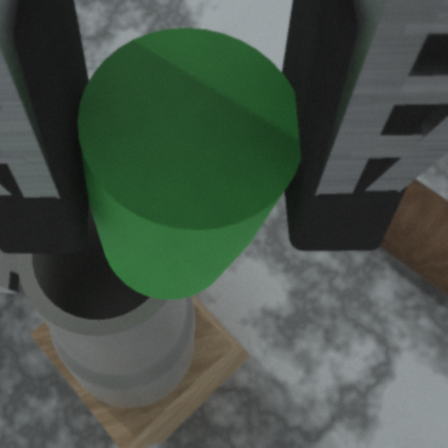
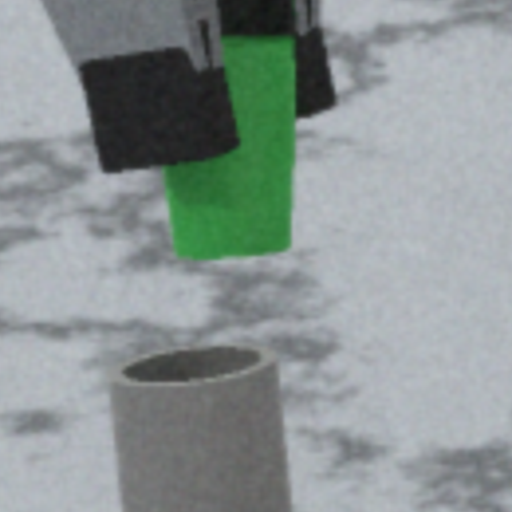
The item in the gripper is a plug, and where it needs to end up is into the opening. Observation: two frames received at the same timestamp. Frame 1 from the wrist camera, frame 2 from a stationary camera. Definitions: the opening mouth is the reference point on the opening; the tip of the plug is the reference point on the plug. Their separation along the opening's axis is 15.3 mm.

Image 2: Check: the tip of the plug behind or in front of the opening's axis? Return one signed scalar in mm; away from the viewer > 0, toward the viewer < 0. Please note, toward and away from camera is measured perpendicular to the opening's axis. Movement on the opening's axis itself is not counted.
8.0
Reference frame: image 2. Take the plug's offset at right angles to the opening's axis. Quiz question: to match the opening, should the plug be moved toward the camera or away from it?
Toward it
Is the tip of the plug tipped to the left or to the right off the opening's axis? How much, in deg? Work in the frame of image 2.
3° left
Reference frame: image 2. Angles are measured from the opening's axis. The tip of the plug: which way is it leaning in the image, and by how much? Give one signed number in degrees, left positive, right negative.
3°
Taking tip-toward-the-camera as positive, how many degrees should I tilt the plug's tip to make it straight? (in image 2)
-5 degrees
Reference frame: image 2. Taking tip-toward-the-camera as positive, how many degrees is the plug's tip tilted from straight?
5 degrees
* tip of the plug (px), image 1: [167, 234]
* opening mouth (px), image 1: [100, 250]
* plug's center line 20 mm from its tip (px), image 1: [180, 174]
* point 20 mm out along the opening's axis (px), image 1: [83, 203]
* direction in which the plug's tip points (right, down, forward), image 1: [-0.04, 0.46, 0.89]
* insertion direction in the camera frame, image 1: [0.05, 0.46, 0.89]
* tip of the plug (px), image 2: [233, 251]
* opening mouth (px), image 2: [192, 364]
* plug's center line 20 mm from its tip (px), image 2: [226, 123]
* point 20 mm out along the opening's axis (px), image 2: [179, 237]
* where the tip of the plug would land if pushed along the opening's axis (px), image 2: [242, 346]
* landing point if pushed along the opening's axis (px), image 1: [170, 267]
